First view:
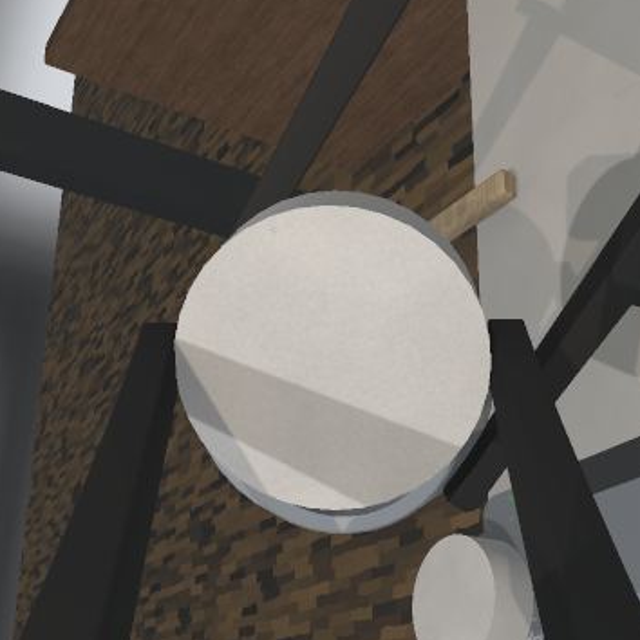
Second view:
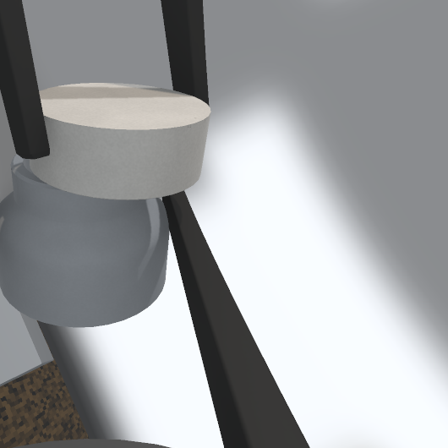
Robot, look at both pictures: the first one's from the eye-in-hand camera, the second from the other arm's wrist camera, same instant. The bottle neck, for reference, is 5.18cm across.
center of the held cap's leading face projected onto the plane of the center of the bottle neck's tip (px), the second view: [114, 176]
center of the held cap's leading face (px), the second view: [114, 164]
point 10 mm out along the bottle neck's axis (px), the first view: [343, 442]

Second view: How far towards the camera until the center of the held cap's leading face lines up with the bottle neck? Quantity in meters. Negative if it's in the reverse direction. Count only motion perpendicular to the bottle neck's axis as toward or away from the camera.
-0.0167
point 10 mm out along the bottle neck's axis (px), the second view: [78, 132]
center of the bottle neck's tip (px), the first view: [343, 426]

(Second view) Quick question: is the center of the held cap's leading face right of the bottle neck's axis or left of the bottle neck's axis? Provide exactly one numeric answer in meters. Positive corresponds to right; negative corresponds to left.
0.0127
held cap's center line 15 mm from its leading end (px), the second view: [117, 121]
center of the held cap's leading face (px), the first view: [338, 336]
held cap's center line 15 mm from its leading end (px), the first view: [333, 356]

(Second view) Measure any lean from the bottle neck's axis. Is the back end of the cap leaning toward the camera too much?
No

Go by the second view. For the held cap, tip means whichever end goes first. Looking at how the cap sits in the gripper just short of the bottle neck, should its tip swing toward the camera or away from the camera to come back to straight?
Its tip should swing 2° away from the camera.
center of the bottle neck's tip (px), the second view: [79, 157]

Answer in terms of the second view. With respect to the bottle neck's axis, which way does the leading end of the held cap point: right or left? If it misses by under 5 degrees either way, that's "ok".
ok

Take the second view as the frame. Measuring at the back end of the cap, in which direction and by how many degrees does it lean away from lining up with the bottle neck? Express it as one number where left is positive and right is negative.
-3°
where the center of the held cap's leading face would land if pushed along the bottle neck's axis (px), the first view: [337, 330]
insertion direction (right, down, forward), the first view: [-0.01, -0.34, 0.94]
